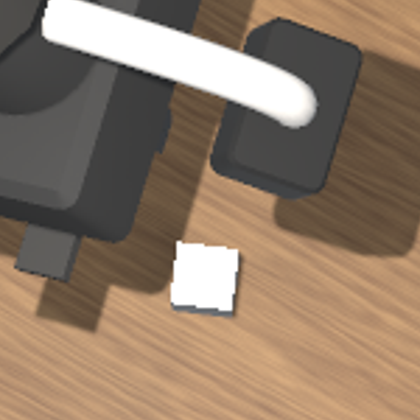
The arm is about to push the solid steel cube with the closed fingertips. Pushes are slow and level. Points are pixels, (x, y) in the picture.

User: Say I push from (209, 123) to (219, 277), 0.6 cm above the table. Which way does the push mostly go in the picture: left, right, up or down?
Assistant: down

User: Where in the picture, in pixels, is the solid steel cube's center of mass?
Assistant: (205, 280)

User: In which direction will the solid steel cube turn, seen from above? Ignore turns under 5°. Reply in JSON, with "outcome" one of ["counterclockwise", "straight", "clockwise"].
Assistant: {"outcome": "clockwise"}
